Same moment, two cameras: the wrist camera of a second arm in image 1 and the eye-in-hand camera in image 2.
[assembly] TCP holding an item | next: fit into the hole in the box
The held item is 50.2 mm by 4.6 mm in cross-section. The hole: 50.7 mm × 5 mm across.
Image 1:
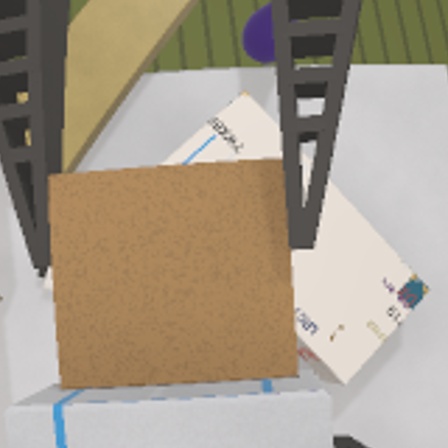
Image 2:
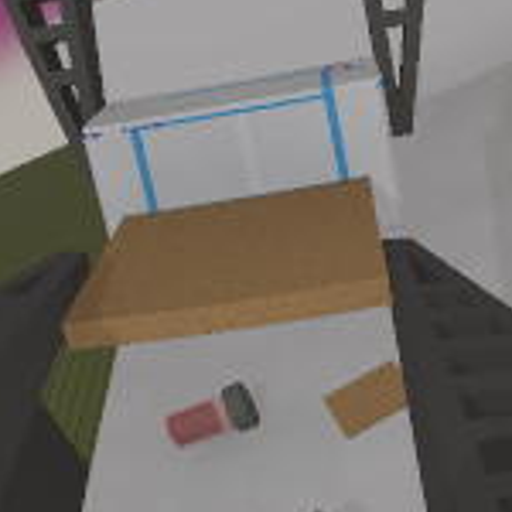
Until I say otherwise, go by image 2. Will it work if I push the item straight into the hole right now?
Yes. It's lined up and straight, so guide it straight in.
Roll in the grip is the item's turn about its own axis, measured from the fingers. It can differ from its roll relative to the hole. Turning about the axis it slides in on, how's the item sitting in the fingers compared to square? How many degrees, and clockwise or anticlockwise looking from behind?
7 degrees anticlockwise
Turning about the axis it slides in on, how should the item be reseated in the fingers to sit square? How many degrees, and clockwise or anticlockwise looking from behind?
7 degrees clockwise
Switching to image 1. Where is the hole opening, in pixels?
[178, 383]
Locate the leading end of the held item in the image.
[178, 382]
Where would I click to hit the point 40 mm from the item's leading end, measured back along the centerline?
[166, 192]
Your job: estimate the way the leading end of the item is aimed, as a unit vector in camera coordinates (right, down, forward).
[0.06, 1.00, -0.01]
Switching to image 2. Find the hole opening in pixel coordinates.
[245, 209]
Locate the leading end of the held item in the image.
[245, 210]
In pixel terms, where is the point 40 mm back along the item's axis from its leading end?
[225, 302]
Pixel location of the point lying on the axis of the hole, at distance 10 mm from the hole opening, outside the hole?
[241, 227]
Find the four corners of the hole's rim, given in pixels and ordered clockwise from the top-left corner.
[121, 216], [369, 175], [373, 198], [127, 239]
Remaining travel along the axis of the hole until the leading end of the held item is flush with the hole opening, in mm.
0.2 mm
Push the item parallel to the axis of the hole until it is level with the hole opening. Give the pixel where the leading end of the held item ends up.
[245, 209]
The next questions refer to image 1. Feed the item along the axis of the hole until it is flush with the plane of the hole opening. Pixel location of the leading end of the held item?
[178, 383]
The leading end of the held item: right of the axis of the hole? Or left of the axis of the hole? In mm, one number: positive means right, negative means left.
0.0
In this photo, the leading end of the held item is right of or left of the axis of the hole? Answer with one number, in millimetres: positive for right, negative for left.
0.0
